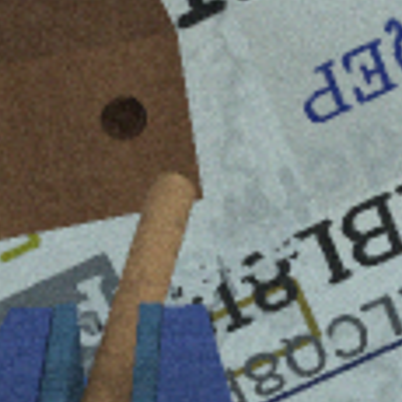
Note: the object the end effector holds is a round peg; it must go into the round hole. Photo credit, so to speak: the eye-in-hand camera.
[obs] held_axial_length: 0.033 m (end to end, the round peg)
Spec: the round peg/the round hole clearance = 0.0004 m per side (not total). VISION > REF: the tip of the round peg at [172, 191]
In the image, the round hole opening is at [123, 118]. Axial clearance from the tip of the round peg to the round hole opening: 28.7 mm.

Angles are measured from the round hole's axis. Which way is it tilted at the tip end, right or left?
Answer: right
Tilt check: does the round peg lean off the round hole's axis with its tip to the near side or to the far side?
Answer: Near side
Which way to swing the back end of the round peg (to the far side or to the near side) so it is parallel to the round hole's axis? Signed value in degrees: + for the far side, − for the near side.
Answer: -9
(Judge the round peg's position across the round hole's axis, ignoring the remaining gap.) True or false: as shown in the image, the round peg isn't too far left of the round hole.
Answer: True
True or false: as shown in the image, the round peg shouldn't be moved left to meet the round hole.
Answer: False
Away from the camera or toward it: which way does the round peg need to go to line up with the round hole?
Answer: away
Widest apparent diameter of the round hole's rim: 47 px
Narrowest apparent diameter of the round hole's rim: 45 px
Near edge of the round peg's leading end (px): [164, 172]
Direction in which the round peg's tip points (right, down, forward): [0.16, -0.70, 0.69]
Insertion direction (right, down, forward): [-0.18, -0.49, 0.85]
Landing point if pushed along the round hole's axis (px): [136, 96]
